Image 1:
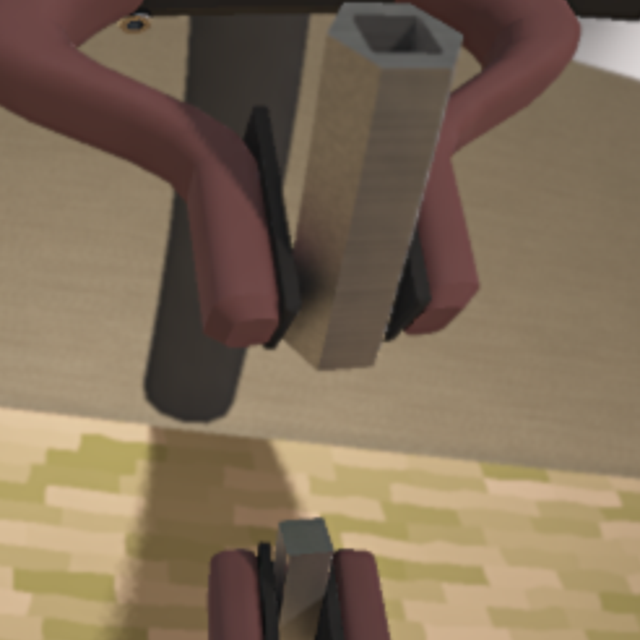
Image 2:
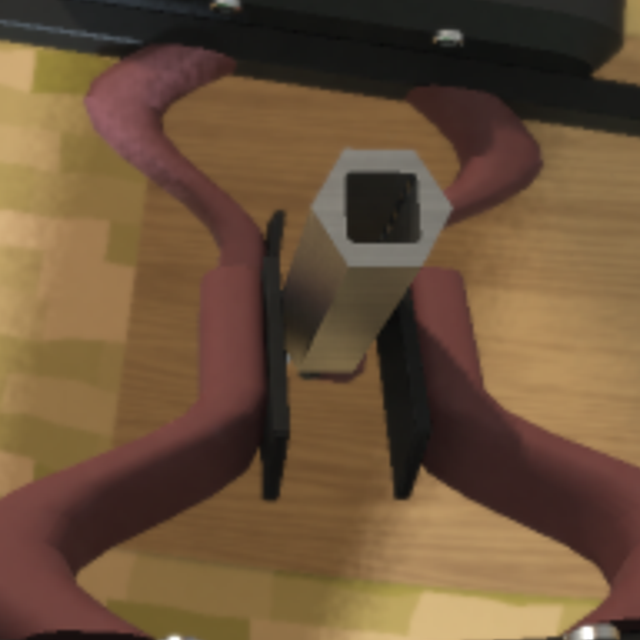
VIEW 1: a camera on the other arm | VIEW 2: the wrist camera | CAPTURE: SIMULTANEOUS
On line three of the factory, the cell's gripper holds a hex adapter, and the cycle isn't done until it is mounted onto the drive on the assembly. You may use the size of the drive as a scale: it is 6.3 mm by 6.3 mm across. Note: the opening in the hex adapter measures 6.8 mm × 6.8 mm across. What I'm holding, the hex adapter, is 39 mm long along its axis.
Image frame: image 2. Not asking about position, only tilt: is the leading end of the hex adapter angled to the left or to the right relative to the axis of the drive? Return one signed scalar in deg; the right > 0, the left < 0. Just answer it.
-0.7
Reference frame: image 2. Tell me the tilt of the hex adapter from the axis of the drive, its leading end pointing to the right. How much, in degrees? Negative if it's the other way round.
-0.7
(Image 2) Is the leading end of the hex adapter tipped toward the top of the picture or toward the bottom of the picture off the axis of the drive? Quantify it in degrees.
down, 13.3 degrees
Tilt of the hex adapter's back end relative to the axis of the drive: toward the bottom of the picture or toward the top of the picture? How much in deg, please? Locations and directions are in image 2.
up, 13.3 degrees
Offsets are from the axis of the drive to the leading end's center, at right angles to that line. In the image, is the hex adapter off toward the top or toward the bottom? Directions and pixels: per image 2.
Bottom
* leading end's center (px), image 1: [333, 333]
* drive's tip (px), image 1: [306, 535]
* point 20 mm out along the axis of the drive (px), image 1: [323, 417]
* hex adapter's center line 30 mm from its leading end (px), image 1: [381, 114]
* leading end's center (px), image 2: [324, 325]
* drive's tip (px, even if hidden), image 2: [298, 322]
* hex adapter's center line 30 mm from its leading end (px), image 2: [366, 240]
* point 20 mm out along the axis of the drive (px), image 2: [316, 315]
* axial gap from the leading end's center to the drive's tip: 30.8 mm
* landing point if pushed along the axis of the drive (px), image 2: [296, 335]
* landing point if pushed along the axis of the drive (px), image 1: [305, 526]
